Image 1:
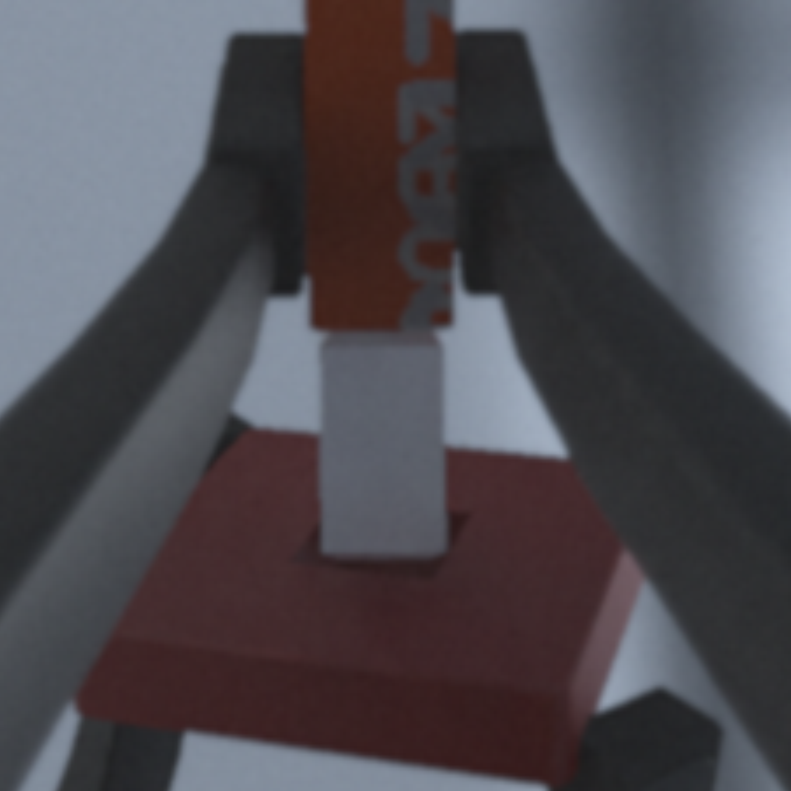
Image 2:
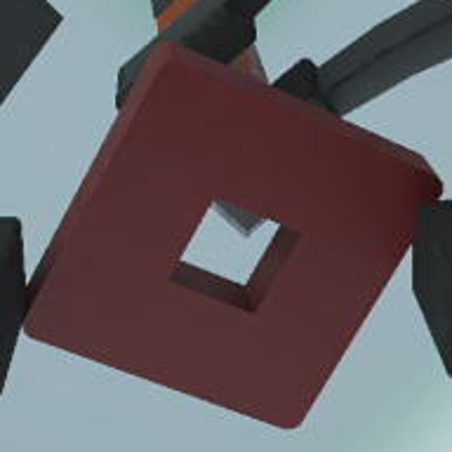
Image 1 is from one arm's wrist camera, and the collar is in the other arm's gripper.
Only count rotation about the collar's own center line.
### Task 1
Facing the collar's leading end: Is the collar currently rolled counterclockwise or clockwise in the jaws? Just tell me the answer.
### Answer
counterclockwise
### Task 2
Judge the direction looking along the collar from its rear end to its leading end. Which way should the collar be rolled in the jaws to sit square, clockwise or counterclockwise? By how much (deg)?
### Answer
counterclockwise, 30°
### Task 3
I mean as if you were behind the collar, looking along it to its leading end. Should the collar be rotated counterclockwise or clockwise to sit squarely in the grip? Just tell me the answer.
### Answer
counterclockwise
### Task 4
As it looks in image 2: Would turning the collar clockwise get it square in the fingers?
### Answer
no
